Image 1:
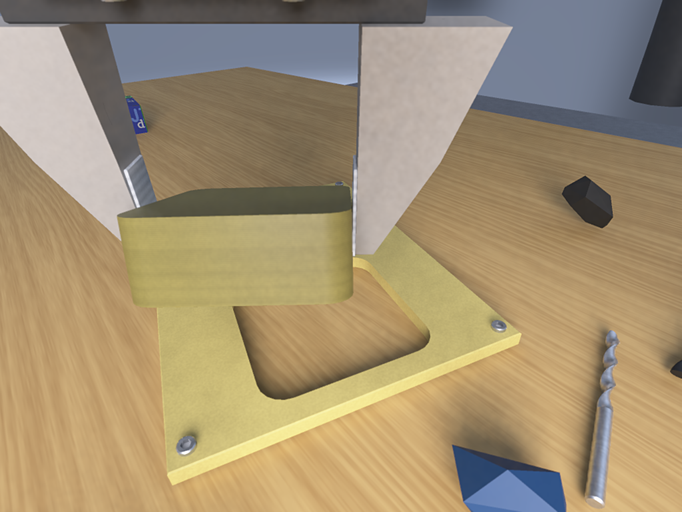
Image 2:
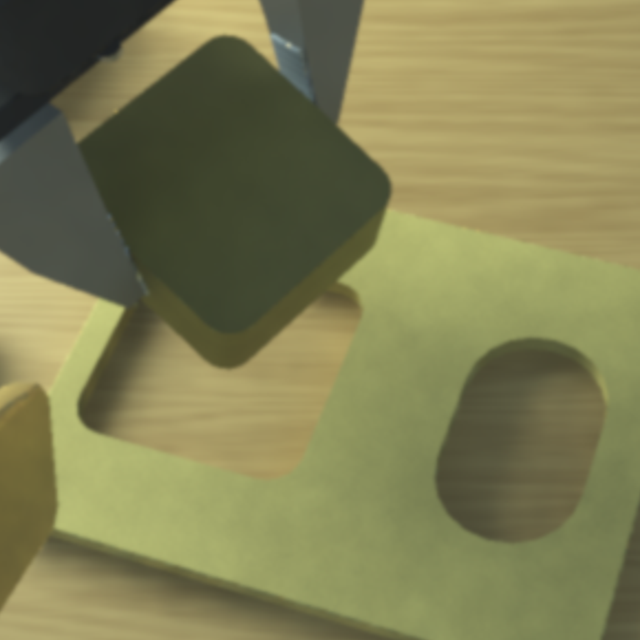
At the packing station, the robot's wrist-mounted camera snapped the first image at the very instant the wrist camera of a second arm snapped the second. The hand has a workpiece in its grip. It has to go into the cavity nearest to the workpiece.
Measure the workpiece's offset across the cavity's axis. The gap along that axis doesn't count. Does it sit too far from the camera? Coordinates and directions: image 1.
No.
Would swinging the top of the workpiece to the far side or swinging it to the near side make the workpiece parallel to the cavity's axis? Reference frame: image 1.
Near side
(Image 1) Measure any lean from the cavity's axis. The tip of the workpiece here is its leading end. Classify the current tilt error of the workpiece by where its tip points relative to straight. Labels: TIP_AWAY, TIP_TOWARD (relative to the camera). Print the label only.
TIP_TOWARD
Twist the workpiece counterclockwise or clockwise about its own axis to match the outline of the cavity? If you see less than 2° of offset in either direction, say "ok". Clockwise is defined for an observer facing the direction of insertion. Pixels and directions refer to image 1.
Counterclockwise
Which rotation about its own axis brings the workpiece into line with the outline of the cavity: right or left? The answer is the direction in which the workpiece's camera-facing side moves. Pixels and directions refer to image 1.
Right
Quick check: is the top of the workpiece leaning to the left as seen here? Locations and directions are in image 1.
No.
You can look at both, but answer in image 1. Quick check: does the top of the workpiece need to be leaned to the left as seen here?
Yes.
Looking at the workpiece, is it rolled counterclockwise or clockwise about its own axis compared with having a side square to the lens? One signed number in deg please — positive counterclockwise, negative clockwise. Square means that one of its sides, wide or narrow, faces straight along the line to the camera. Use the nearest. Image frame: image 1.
-13.1
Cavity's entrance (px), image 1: [323, 313]
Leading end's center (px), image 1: [261, 269]
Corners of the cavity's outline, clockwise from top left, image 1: [226, 289], [361, 253], [441, 342], [264, 409]
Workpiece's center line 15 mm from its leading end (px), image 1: [257, 223]
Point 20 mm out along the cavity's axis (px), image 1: [320, 270]
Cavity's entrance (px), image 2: [222, 355]
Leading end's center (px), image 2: [226, 225]
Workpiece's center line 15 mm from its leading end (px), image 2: [228, 195]
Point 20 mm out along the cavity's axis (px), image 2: [207, 311]
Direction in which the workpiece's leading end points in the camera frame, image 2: [-0.18, 0.24, 0.95]
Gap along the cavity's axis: 0.0283 m
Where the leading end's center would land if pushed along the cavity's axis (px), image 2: [245, 292]
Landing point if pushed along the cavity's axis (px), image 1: [272, 333]
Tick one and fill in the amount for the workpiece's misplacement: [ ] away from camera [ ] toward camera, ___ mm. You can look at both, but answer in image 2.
Away from camera, 17.7 mm
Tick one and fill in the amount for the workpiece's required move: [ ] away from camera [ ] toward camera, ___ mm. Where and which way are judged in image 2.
Toward camera, 17.7 mm
